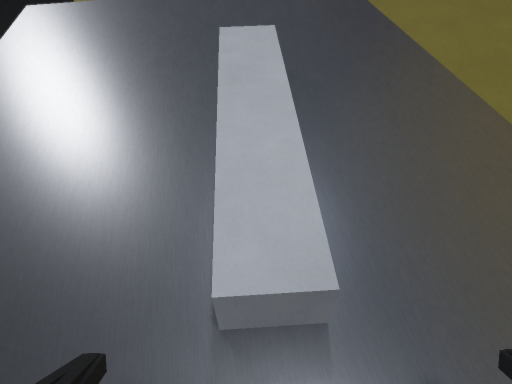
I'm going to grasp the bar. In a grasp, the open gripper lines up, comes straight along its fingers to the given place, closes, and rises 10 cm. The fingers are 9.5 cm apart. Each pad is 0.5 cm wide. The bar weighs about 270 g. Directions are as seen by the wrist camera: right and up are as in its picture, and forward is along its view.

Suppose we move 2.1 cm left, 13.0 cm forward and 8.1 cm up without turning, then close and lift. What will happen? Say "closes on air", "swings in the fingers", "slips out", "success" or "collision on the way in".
success
